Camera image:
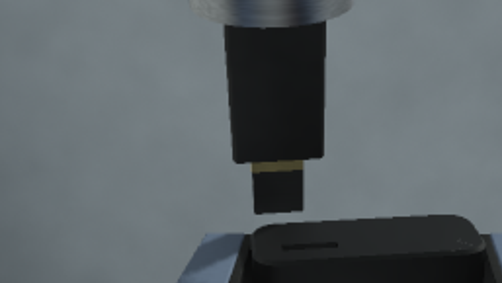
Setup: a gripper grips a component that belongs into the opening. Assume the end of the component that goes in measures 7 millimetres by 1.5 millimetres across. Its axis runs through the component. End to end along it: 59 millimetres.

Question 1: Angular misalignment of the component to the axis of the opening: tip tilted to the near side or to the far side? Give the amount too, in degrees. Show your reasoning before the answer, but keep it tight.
If it were straight, the component would be seen about 68° from end-on
It's seen about 47° from end-on
Its rear end leans 68 - 47 = 21° to the near side, so its tip points to the far side
Final answer: far side, 21°

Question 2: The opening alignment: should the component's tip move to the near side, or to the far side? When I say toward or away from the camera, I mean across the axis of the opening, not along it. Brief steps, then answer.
Tip at (278, 209), opening at (309, 246)
Gap along the axis ≈ 0.5 mm
Pushed straight in, it lands at (278, 212)
Its miss has a component of 34.5 px to the far side
Scale that way ≈ 2.93 px/mm
Offset = 34.5 / 2.93 = 11.8 mm
Final answer: near side

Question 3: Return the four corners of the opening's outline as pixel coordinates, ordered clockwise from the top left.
(281, 245), (336, 241), (338, 247), (282, 250)

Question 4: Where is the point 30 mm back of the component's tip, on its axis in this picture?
(273, 21)

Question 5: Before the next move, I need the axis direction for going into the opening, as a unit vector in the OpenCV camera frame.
[-0.01, 0.92, 0.39]

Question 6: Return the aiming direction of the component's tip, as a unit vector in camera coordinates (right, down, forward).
[-0.05, 0.72, 0.69]

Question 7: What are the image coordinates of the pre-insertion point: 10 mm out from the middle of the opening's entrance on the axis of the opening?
(308, 172)
